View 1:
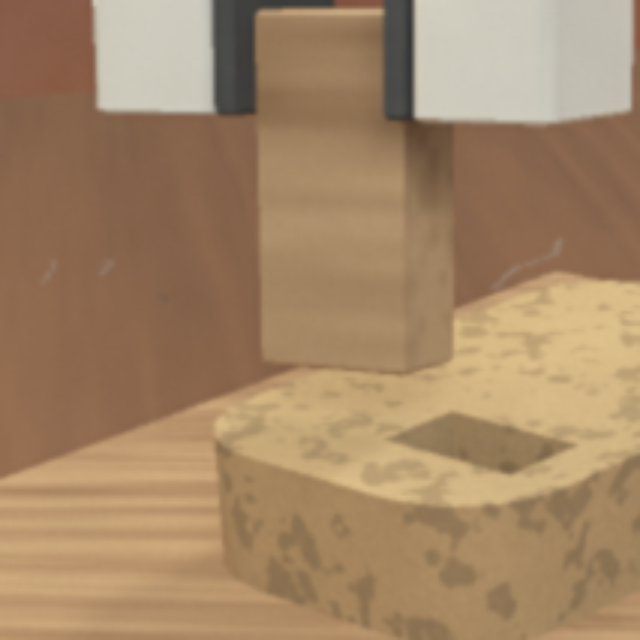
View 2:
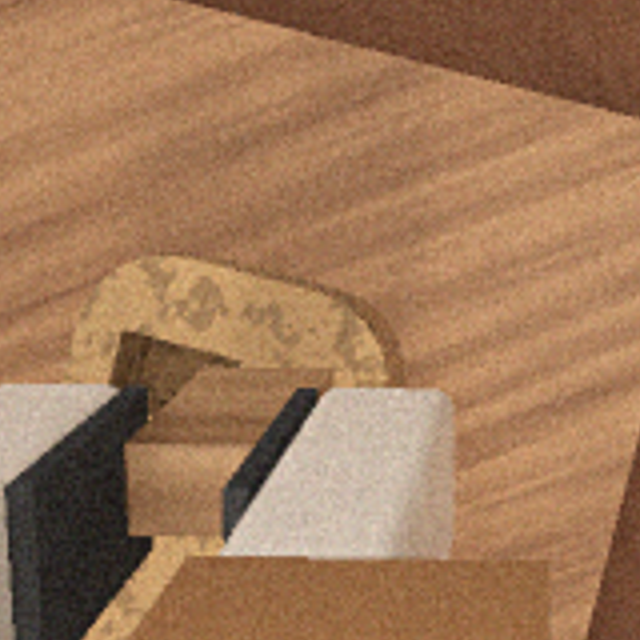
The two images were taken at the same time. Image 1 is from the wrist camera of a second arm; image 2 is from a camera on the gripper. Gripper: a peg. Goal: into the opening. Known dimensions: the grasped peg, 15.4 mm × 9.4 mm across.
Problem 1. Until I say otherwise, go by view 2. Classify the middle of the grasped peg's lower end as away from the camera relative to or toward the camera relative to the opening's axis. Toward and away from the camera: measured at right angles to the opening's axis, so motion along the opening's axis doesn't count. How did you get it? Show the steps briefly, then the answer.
View 2: tip at (271, 404), opening at (172, 381)
View 1: tip at (358, 363), opening at (480, 442)
Let g be the gap along the axis, d the offset away from view 2's camera, and s the offset downward in view 2
s ≈ 6.6 mm
In view 2 it looks -10.3 mm out along the axis: 0.33 g + 0.94 d - 0.05 s = -10.3
In view 1 it looks 7.8 mm out along the axis: 0.94 g - 0.05 d + 0.34 s = 7.8
Solving: g = 5.2 mm, d = -12.4 mm
Answer: toward
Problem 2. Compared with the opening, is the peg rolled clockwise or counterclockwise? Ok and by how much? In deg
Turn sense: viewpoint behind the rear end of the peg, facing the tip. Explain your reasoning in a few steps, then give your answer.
Across its tip, its midline runs from (207, 403) to (334, 405)
Matched to the opening, that would run from (208, 389) to (333, 420)
So it's rolled about 14° counterclockwise
Answer: counterclockwise, 14°
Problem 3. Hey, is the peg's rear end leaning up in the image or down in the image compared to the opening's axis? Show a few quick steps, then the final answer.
Tip at (271, 404)
30 mm back along its center line: (207, 485)
If it were straight, that would be at (193, 438)
The difference has a component of 50.1 px down in the image
At about 10.01 px/mm, that's 50.1 / 10.01 = 5.0 mm
Its rear end leans asin(5.0 / 30) = 10° that way, so its tip points up in the image
Answer: down
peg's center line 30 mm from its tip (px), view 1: (354, 32)
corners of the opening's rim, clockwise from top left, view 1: (383, 439), (452, 410), (579, 444), (510, 475)
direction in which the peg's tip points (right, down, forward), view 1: [0.01, 0.95, 0.30]
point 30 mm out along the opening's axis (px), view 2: (77, 409)
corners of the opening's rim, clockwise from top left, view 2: (122, 328), (241, 361), (222, 435), (103, 402)
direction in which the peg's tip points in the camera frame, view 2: [0.01, -0.19, 0.98]
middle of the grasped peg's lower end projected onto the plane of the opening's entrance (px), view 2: (282, 399)
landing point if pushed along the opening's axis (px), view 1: (360, 416)
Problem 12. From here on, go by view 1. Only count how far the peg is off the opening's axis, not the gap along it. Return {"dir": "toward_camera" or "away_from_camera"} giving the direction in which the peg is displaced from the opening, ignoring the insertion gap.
{"dir": "away_from_camera"}
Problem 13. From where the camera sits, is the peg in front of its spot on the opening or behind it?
behind
